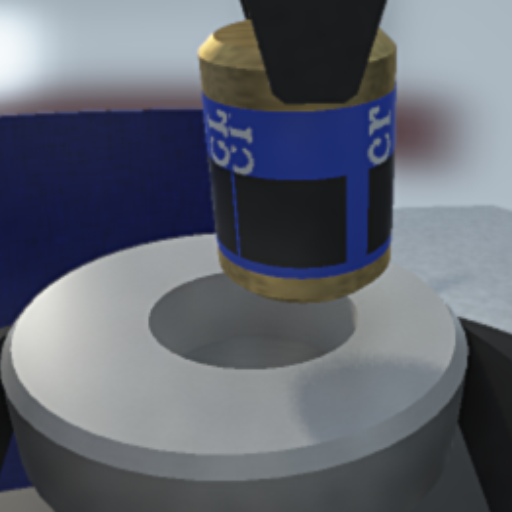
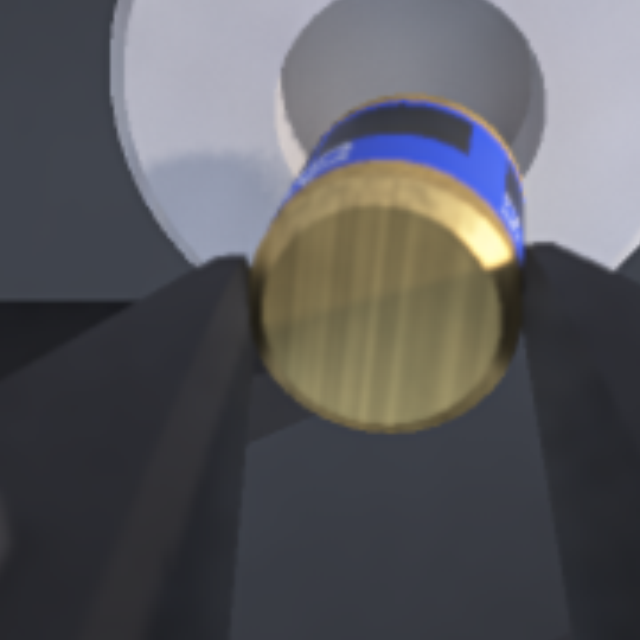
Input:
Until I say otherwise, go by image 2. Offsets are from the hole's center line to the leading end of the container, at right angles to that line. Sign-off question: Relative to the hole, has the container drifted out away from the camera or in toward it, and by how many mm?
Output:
Out away from the camera, 7.8 mm
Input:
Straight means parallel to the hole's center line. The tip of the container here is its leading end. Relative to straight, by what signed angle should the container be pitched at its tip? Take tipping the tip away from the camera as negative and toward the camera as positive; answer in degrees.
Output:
+3°
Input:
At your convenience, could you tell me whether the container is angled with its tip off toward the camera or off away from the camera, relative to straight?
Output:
Away
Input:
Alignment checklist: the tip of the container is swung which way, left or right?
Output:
right
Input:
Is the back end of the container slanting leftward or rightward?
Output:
It slants leftward.
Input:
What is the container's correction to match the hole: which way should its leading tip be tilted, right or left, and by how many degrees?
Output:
Left, 7 degrees
